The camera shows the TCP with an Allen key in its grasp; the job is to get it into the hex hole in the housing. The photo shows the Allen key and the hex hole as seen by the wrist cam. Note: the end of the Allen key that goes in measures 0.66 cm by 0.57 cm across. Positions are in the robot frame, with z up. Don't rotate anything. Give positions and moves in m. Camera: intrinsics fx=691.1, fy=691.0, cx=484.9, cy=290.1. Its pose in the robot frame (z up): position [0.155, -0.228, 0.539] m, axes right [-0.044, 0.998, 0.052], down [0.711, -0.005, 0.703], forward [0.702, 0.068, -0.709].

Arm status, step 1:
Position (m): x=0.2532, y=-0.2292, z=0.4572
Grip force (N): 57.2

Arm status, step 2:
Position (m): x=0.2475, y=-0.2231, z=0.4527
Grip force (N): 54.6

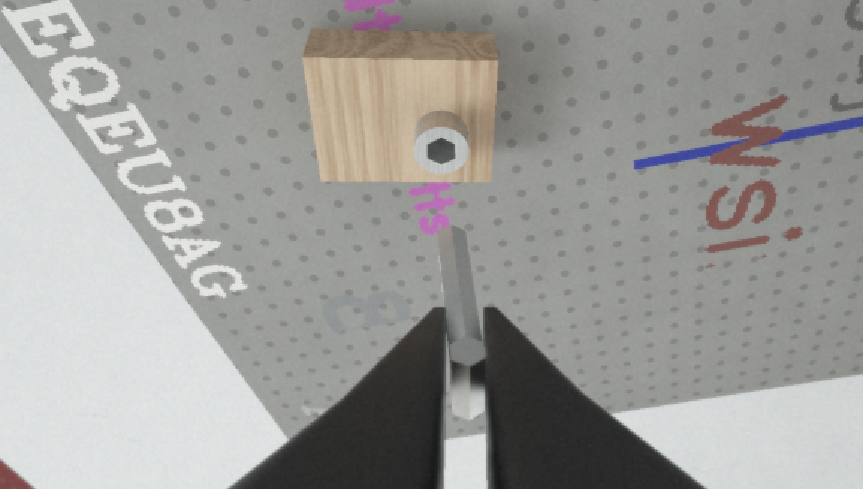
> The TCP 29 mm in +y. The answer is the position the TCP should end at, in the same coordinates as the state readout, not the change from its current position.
x=0.2475, y=-0.1941, z=0.4527
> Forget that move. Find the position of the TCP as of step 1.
x=0.2532, y=-0.2292, z=0.4572
